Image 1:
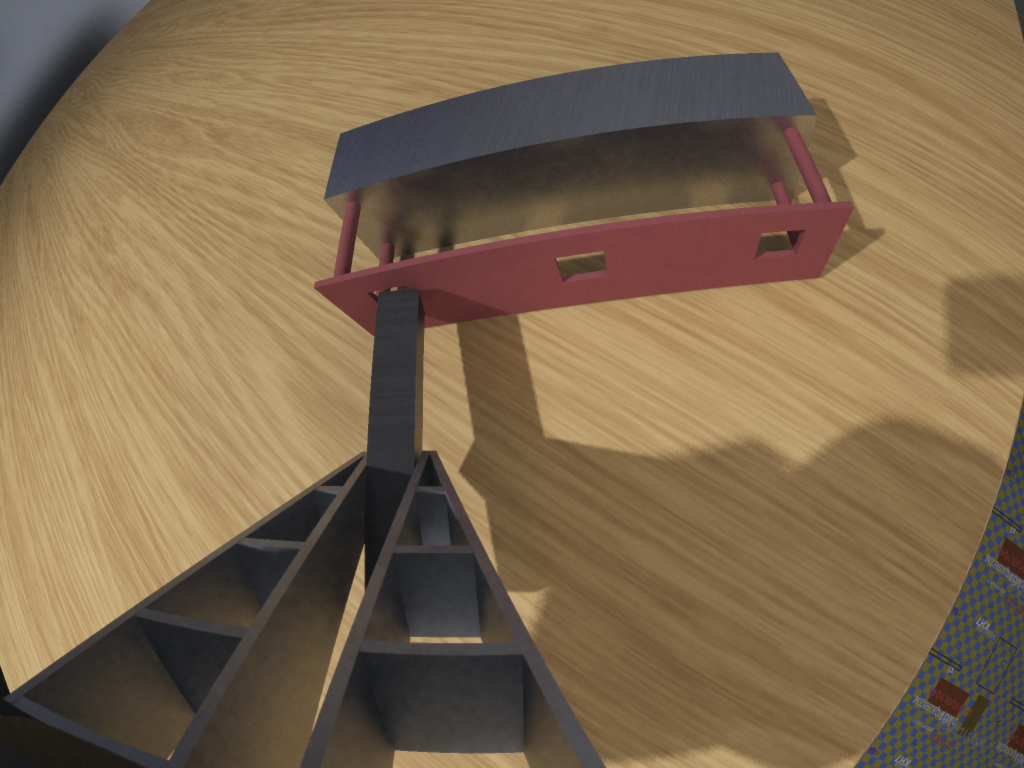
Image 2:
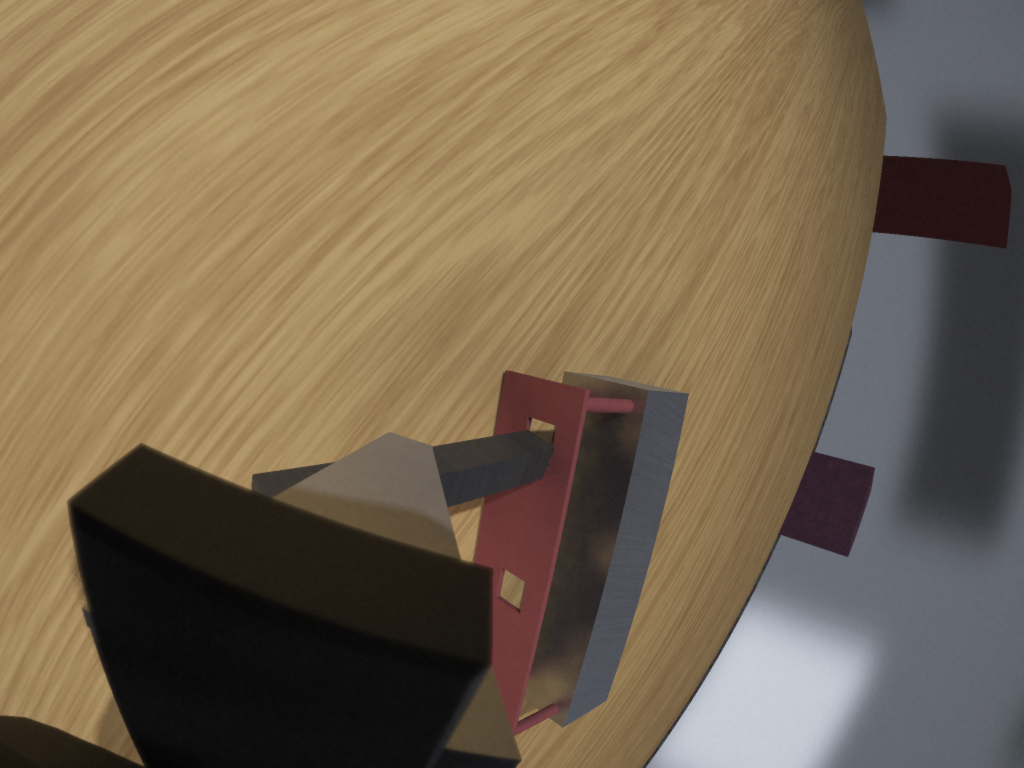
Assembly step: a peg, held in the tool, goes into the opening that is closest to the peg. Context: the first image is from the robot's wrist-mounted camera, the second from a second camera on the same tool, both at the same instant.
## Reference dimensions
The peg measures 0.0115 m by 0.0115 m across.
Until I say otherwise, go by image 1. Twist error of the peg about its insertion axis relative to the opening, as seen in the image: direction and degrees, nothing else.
clockwise 16°

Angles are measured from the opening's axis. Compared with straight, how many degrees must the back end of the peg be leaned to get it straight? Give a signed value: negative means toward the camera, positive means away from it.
+8°

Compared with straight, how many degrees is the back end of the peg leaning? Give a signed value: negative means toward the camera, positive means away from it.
-8°

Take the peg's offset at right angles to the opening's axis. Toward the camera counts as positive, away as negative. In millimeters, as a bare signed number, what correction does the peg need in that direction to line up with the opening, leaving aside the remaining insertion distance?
-4.1

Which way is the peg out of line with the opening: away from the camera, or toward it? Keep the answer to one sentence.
It is out of line toward the camera.

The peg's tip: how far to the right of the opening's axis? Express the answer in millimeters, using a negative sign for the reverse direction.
1.8

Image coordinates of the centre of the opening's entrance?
(396, 299)

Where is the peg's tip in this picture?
(402, 301)

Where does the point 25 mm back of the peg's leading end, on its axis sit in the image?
(398, 378)

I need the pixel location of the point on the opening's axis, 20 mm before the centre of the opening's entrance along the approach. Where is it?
(391, 361)

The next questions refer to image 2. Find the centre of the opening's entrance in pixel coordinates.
(538, 440)

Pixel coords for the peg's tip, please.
(535, 454)

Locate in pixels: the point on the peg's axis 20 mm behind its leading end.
(492, 464)

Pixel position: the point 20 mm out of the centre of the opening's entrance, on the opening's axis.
(491, 442)

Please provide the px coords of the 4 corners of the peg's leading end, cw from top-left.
(528, 429), (555, 447), (543, 478), (517, 460)

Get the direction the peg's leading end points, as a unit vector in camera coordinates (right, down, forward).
[0.65, -0.04, 0.76]

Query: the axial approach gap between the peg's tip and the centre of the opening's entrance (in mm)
2.9

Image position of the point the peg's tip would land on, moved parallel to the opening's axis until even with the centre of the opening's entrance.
(542, 453)

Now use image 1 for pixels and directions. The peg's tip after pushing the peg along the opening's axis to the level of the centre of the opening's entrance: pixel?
(403, 292)

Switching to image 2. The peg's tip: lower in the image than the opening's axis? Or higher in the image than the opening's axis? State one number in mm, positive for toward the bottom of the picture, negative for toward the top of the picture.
4.2

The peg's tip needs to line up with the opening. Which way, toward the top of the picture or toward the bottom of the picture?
up
